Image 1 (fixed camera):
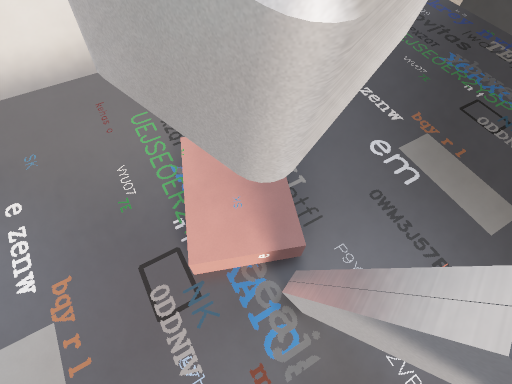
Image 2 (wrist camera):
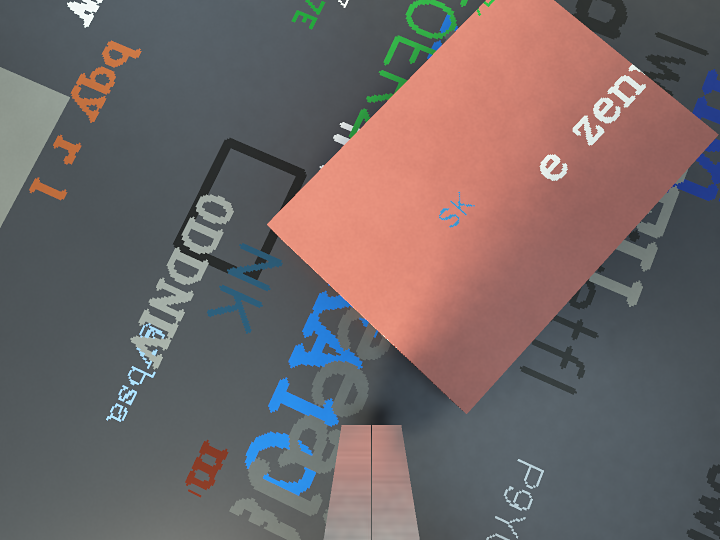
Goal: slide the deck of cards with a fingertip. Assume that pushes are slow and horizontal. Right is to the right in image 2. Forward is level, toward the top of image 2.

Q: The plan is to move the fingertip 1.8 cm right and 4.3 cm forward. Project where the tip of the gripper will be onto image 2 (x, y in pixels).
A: (445, 266)

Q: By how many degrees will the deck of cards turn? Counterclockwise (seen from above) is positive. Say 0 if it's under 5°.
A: 0

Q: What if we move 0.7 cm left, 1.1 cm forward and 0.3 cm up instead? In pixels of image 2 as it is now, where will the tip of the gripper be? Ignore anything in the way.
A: (342, 402)
